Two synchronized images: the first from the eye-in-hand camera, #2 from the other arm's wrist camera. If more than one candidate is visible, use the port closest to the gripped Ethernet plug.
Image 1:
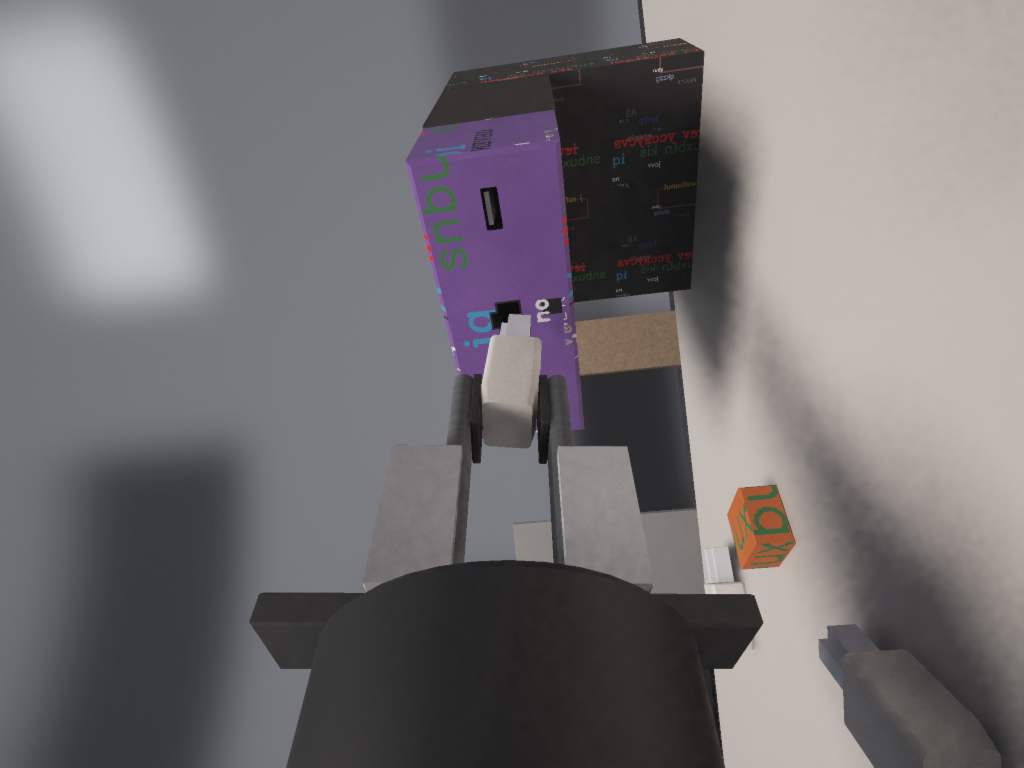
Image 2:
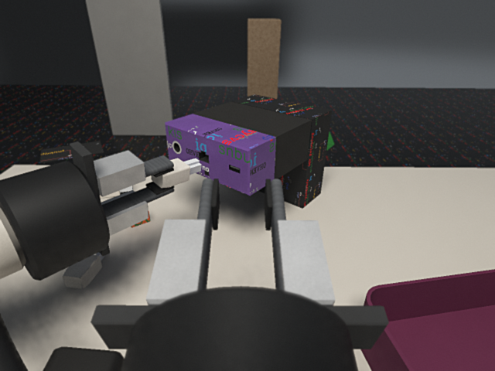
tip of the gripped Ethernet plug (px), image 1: [519, 329]
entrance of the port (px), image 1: [510, 319]
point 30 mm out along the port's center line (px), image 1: [508, 374]
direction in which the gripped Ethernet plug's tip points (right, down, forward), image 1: [0.08, -0.66, 0.75]
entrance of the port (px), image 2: [203, 157]
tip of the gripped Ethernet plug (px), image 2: [197, 164]
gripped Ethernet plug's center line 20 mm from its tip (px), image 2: [178, 170]
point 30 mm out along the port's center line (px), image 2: [177, 168]
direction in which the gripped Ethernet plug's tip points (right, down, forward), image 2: [0.67, -0.29, 0.69]
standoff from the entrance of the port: 9.6 mm
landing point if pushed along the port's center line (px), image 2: [205, 161]
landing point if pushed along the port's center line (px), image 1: [520, 314]
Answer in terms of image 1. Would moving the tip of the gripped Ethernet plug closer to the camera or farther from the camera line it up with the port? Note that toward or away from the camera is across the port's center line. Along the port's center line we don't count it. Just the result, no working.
farther
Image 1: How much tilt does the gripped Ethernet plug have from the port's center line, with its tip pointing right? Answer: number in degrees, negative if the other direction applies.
4
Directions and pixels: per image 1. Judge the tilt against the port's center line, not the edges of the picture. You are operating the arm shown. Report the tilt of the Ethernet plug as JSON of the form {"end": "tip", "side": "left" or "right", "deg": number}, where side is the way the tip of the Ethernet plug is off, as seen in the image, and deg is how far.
{"end": "tip", "side": "right", "deg": 4}
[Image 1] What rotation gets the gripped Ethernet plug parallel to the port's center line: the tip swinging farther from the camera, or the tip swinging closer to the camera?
farther
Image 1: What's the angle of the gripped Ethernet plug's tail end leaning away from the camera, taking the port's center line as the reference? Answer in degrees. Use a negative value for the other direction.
4
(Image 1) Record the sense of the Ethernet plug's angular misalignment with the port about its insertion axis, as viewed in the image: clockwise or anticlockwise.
clockwise
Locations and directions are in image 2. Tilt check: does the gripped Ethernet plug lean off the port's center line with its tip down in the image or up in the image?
down
